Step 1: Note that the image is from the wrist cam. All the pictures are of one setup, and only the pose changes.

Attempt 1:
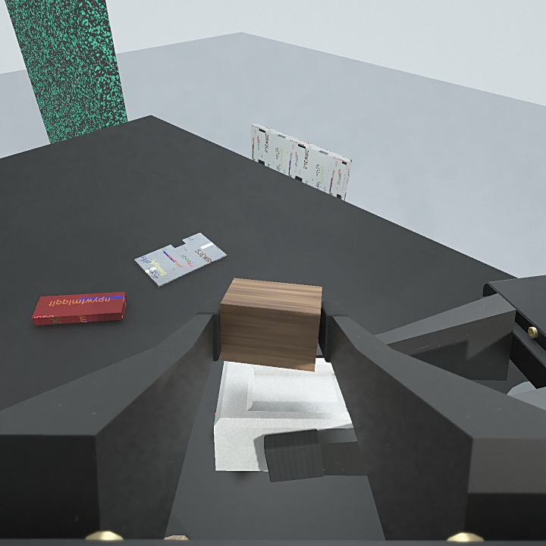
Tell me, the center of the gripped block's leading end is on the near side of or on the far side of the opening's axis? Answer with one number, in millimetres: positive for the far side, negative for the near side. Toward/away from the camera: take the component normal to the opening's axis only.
-2.5
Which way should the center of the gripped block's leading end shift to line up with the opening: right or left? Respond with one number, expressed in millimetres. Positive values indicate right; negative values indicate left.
11.2
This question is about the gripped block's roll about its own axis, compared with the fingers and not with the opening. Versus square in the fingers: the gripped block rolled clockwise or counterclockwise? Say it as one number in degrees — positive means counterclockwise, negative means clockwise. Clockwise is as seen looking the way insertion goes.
-8

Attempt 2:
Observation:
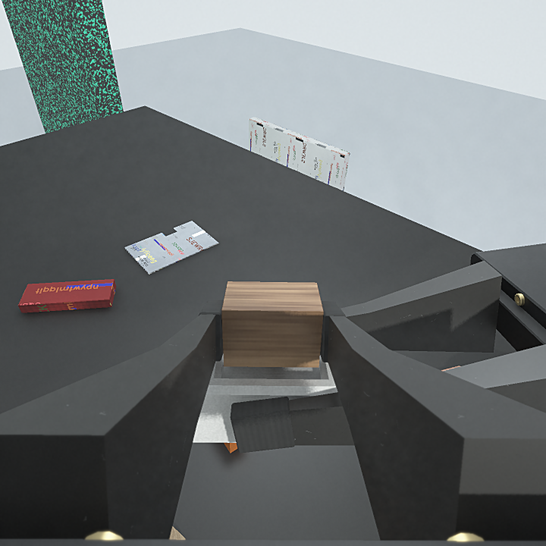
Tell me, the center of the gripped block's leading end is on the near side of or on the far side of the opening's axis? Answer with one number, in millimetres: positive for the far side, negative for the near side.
0.0
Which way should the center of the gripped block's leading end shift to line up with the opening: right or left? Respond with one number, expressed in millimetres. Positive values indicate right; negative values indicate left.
0.0
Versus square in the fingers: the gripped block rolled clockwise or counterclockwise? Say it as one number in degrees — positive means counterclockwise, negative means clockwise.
0

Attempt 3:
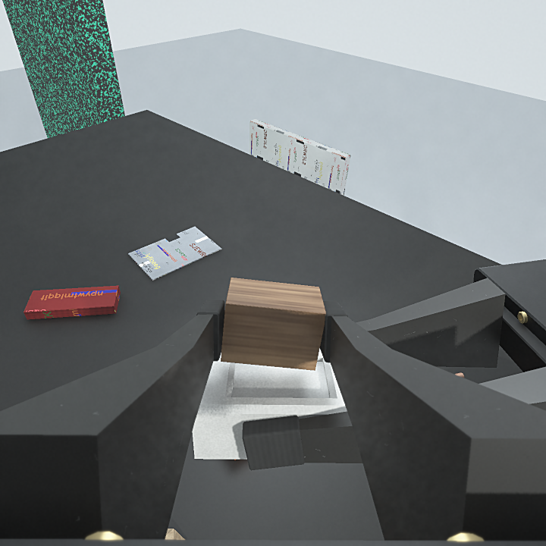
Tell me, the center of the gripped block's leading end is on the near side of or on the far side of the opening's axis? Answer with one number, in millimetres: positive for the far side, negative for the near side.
-0.7
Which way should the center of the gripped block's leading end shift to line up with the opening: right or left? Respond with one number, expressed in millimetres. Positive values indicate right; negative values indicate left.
4.9
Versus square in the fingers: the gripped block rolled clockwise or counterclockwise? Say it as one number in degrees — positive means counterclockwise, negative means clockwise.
0

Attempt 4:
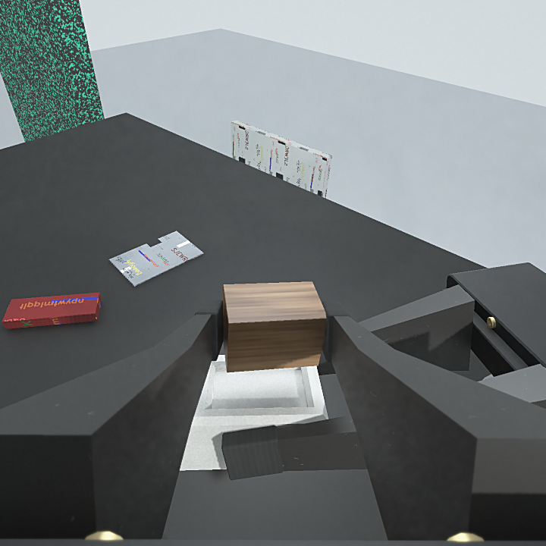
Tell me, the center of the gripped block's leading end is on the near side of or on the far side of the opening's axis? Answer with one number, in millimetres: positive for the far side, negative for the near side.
0.2
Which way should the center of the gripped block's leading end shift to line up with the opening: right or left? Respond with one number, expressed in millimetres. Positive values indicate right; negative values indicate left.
-3.5
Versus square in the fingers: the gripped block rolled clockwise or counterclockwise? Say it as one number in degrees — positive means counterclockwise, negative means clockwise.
10

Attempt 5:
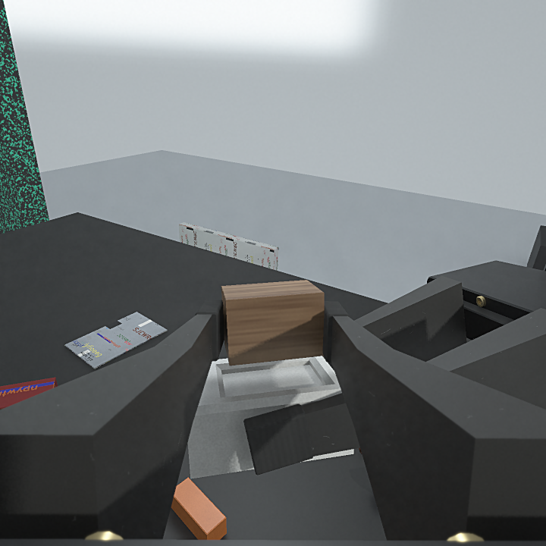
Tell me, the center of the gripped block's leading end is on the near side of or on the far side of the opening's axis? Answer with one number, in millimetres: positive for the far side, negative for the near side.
-0.1
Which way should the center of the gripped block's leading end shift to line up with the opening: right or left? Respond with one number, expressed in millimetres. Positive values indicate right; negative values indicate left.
-0.4
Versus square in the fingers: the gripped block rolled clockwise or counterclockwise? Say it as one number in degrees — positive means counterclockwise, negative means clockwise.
10
